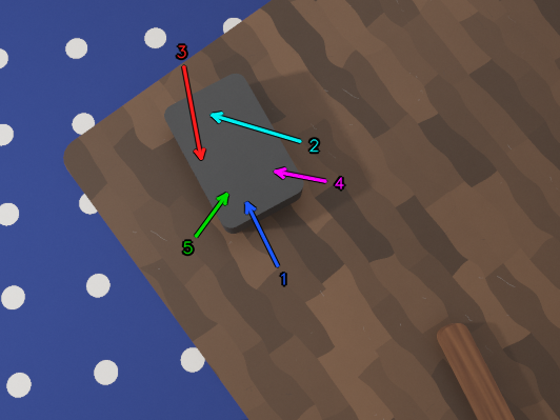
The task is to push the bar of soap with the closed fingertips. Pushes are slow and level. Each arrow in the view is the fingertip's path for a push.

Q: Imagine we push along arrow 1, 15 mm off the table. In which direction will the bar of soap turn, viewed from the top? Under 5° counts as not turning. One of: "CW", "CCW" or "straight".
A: straight
